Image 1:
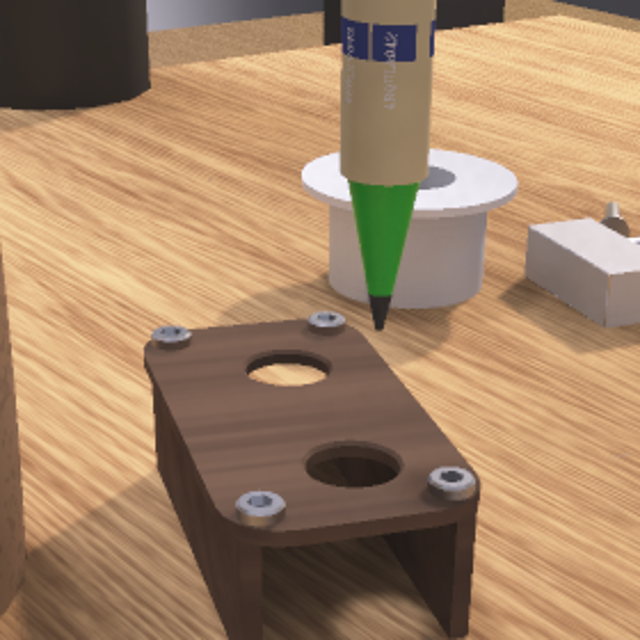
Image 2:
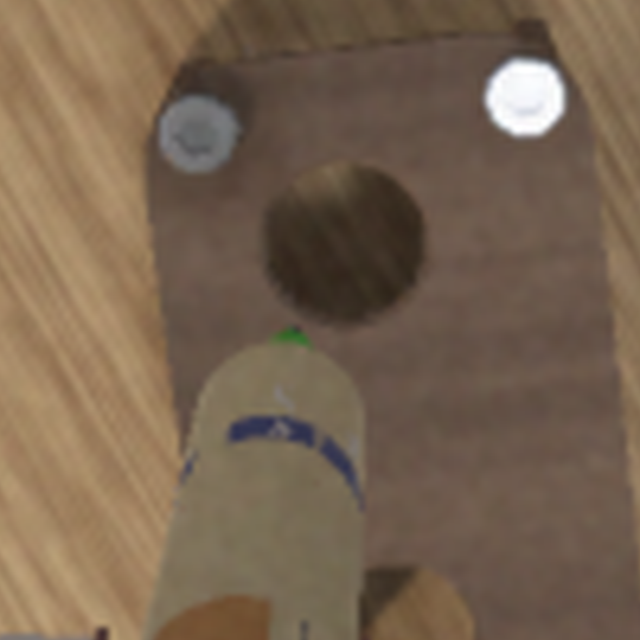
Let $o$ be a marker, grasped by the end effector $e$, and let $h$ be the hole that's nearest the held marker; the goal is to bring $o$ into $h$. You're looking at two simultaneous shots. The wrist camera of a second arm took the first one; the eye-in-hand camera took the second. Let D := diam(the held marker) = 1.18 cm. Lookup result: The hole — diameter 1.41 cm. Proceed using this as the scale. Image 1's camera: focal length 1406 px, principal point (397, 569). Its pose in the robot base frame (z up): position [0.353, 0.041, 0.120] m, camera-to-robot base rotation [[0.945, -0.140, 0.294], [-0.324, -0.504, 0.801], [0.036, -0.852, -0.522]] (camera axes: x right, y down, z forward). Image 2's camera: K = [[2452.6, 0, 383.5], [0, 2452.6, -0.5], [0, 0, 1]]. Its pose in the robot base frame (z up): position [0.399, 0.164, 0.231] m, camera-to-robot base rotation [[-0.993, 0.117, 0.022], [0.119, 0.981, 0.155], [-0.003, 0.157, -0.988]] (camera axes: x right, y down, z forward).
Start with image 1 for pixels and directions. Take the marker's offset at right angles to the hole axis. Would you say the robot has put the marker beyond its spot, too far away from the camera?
Yes
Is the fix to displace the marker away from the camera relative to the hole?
No
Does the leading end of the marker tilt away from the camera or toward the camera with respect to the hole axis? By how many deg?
0°
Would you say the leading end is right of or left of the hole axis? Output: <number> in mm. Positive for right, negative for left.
3
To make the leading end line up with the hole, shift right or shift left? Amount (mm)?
Left, 3 mm
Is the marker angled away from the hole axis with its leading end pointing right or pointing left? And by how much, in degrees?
0°
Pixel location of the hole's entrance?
(352, 463)
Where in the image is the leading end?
(379, 329)
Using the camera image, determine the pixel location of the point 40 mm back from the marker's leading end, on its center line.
(388, 32)
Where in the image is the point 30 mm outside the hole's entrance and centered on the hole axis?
(356, 267)
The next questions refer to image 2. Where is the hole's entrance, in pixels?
(345, 244)
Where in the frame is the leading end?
(293, 331)
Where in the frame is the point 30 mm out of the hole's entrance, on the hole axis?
(338, 346)
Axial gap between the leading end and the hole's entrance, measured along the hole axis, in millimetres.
20 mm
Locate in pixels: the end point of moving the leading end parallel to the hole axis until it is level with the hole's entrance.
(302, 264)
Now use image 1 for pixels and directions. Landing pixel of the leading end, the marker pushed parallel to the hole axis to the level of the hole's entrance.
(375, 456)
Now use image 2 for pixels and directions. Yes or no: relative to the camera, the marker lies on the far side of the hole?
Yes
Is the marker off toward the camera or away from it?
away
